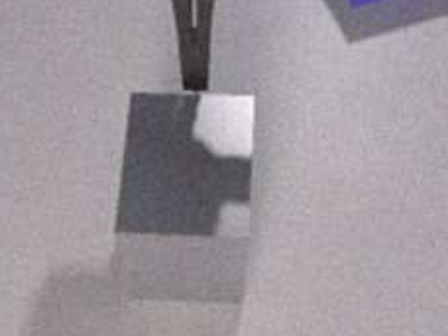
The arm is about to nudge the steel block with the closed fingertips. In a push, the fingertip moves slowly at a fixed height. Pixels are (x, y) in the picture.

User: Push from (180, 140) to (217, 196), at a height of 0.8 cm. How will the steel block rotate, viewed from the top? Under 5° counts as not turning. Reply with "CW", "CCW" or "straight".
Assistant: CW
